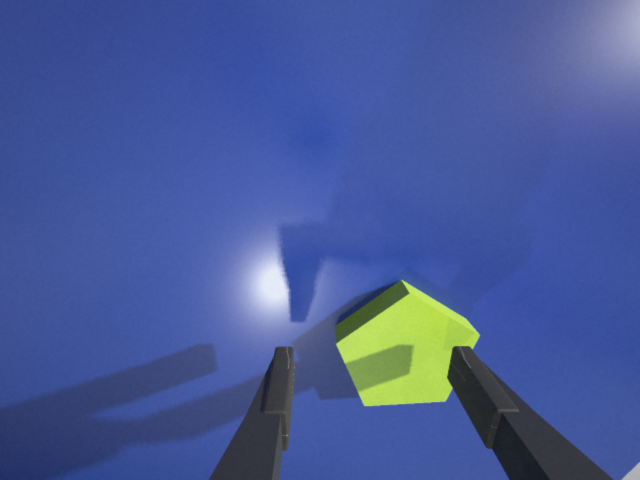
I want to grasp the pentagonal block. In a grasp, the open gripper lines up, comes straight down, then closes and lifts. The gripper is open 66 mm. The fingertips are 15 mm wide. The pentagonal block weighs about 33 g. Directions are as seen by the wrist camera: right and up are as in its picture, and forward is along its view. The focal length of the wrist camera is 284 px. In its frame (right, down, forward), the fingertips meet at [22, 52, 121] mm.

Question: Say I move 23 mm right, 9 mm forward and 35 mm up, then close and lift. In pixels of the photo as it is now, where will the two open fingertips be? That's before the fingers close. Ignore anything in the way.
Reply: [347, 277] and [491, 277]

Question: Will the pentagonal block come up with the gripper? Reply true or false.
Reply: false
